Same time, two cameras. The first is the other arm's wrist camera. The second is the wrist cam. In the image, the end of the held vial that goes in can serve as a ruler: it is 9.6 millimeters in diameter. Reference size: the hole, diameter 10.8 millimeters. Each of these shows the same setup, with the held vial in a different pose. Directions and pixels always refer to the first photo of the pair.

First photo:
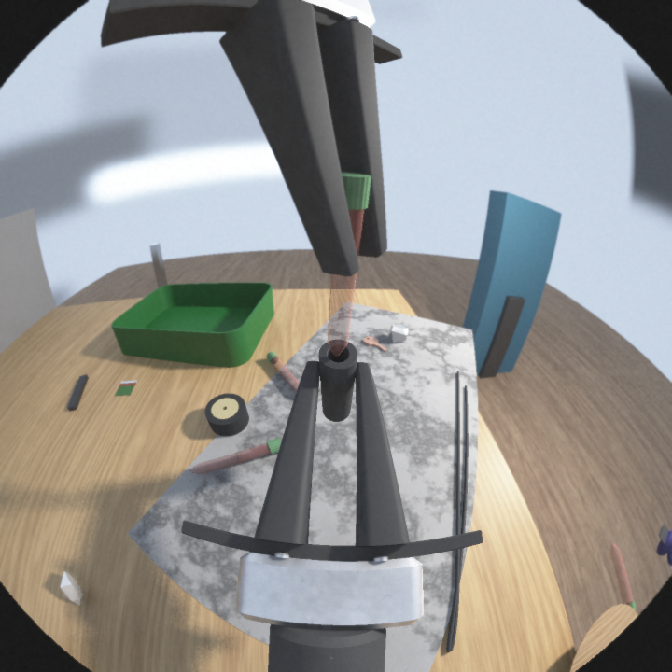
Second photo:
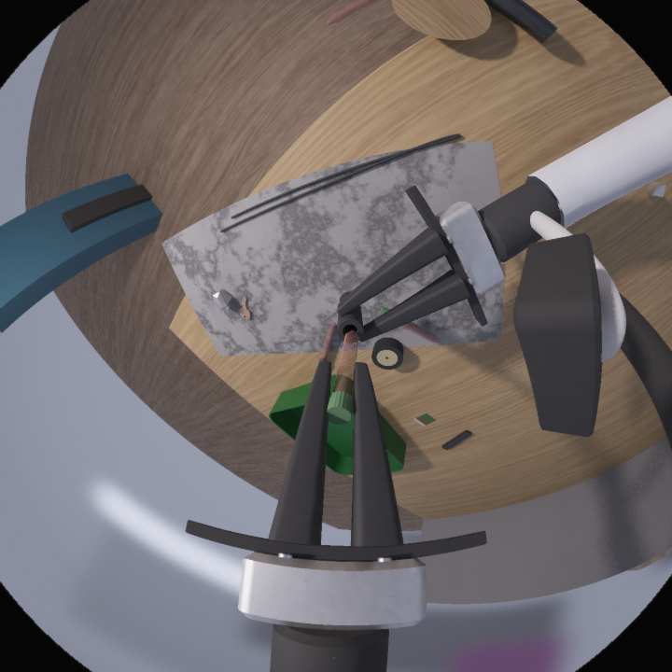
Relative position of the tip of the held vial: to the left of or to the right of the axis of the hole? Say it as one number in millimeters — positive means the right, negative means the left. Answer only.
-0.9
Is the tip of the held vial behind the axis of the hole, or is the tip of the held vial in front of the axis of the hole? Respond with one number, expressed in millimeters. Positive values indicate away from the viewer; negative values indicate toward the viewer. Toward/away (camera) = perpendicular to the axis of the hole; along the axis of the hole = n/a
-1.5
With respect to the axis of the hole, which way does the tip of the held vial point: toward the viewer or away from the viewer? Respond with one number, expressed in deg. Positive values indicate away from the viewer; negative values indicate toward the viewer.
-5
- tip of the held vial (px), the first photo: (336, 354)
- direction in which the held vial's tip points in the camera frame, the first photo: [-0.06, 0.74, 0.68]

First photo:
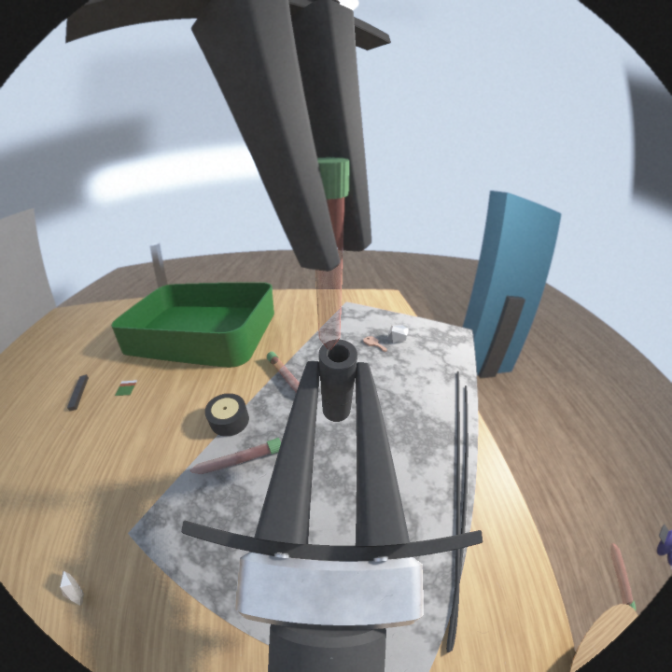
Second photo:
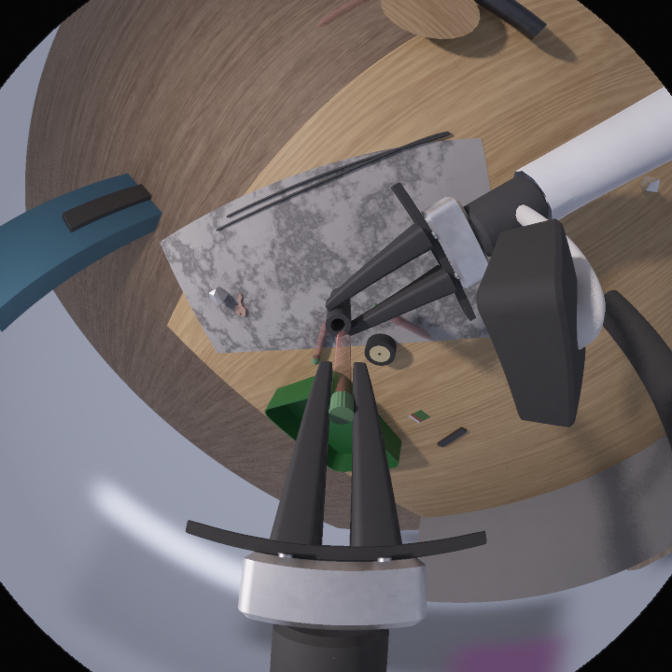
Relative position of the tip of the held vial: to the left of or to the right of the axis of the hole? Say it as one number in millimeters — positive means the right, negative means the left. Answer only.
-4.2
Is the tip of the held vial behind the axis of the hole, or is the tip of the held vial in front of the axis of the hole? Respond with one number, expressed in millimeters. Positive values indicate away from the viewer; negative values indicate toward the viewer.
-2.1
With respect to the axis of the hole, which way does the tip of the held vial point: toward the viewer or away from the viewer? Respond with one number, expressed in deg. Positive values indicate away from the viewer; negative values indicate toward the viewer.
0
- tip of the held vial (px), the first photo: (329, 348)
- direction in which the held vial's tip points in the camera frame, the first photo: [0.00, 0.68, 0.73]

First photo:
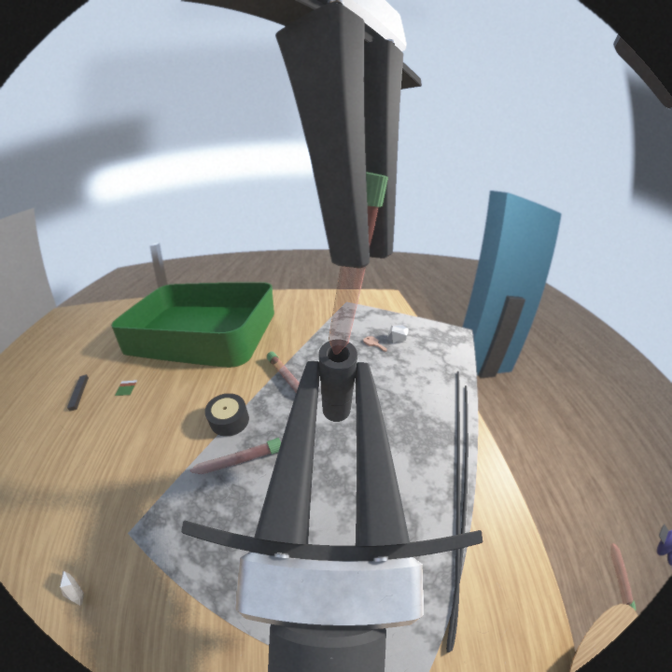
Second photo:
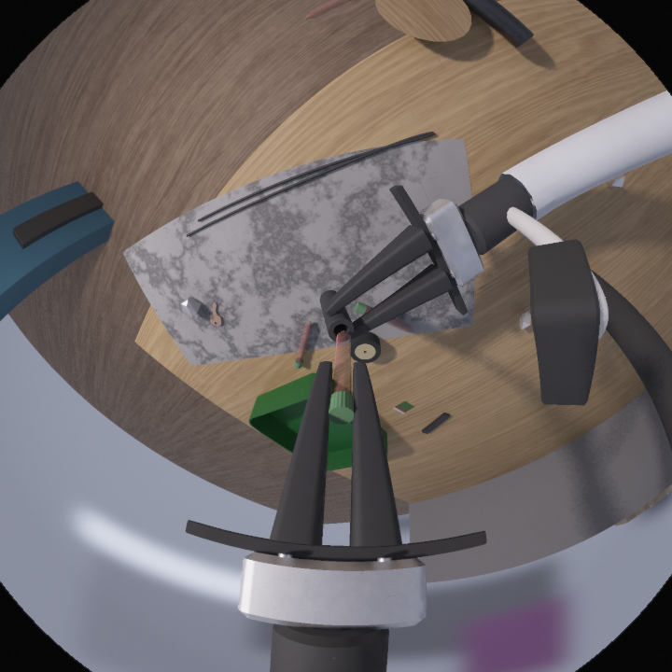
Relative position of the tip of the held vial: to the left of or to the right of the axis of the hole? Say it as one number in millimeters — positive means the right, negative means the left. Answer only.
-1.1
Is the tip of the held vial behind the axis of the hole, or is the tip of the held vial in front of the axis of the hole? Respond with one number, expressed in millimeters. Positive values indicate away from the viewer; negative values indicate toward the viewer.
-1.2
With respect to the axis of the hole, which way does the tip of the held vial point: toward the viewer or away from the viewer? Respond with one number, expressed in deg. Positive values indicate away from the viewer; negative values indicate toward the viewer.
-8
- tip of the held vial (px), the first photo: (336, 353)
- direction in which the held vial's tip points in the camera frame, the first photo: [-0.14, 0.77, 0.63]

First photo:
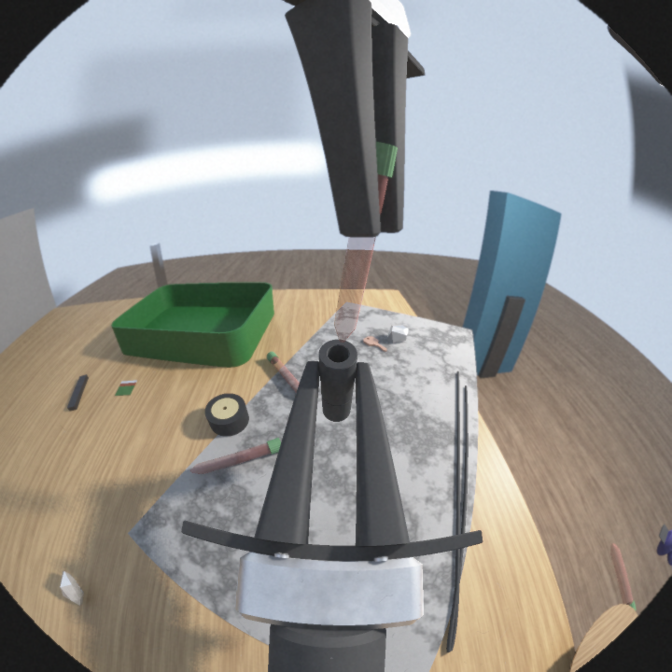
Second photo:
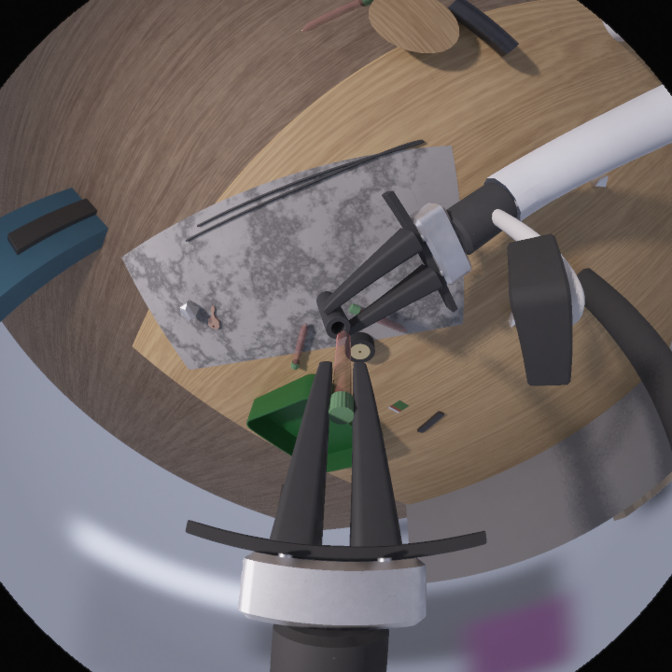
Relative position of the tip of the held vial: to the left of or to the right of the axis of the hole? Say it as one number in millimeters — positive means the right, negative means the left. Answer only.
1.5
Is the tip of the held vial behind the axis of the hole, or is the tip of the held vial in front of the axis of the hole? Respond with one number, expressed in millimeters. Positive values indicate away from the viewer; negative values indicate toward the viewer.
-3.0
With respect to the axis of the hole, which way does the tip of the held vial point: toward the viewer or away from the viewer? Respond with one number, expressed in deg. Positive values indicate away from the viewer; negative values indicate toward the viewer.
-10
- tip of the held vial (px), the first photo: (341, 340)
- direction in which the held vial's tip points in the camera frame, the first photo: [-0.14, 0.79, 0.60]
